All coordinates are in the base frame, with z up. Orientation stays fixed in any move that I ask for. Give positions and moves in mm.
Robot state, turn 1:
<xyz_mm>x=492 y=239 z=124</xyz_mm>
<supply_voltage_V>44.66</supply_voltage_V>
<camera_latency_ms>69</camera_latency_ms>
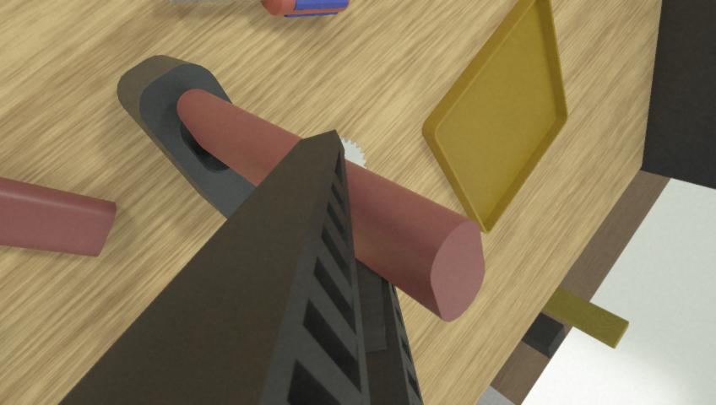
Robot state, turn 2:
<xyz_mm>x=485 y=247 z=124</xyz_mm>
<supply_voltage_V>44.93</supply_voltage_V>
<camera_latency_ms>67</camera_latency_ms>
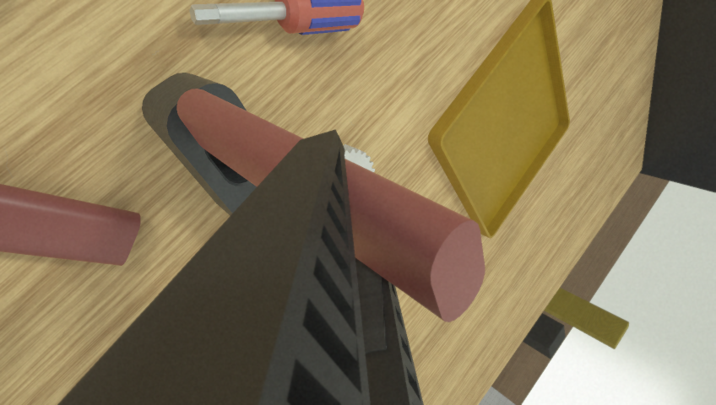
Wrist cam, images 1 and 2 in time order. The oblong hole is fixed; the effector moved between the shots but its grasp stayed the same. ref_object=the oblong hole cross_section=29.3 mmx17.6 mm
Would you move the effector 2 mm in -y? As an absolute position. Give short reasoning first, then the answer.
Now at x=485 y=247 z=124
Move by x=0 y=-2 z=0
x: 485 + 0 = 485
y: 247 - 2 = 245
z: 124 + 0 = 124
=> x=485 y=245 z=124
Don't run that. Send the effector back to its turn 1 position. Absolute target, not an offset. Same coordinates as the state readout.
x=492 y=239 z=124
